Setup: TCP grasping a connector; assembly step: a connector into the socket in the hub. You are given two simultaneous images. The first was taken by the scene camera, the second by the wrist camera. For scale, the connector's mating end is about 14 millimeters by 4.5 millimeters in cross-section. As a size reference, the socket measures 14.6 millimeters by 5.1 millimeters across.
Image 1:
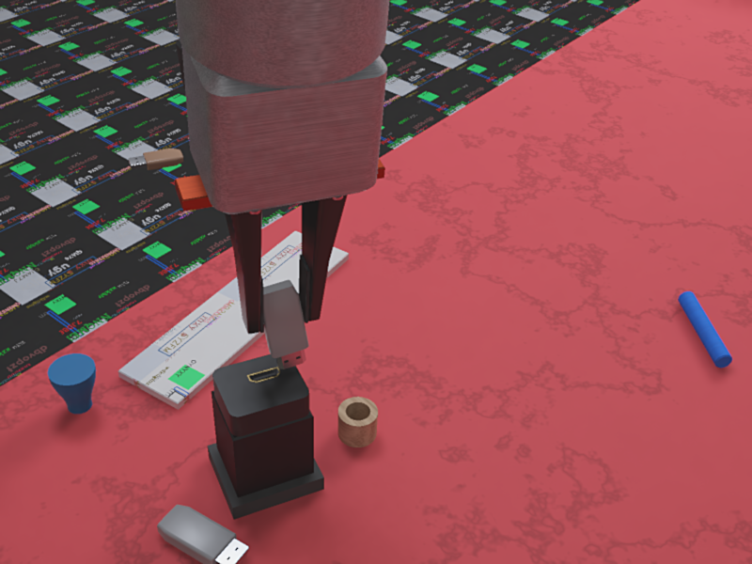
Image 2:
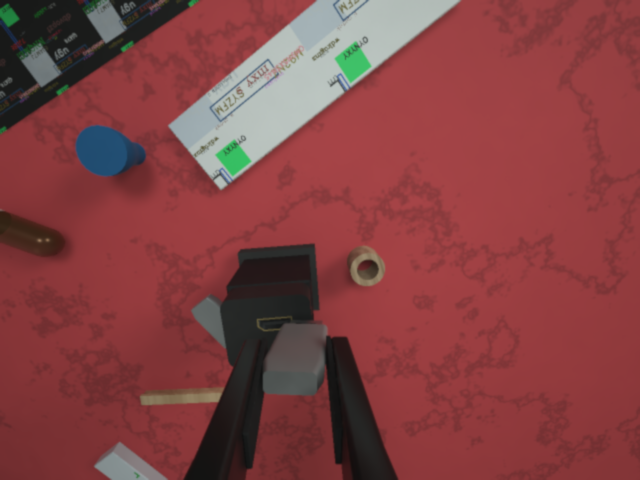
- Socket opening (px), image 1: (264, 375)
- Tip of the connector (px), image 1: (292, 364)
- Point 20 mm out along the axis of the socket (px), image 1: (263, 344)
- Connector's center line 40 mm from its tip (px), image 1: (277, 295)
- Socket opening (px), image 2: (275, 323)
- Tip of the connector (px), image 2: (307, 325)
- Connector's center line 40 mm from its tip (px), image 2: (292, 374)
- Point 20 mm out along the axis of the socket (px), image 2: (269, 351)
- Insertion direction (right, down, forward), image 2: [-0.04, -0.23, 0.97]
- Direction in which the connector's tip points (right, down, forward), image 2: [0.07, -0.06, 1.00]
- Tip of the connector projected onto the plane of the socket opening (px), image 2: (307, 322)
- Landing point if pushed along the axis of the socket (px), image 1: (292, 368)
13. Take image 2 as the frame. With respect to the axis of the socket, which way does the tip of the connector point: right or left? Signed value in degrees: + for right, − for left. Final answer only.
7
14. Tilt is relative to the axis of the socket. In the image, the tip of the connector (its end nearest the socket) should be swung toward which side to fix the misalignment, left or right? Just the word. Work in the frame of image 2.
left
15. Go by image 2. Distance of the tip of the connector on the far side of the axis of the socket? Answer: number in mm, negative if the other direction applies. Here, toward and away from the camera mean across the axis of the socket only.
-2
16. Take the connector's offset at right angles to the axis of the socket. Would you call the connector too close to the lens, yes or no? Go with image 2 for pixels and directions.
Yes
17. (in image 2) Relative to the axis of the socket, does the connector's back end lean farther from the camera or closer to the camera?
Closer
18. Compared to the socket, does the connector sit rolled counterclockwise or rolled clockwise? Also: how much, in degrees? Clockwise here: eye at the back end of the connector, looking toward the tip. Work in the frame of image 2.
Clockwise, 4°
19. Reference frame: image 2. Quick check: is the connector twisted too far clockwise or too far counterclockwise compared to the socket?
clockwise
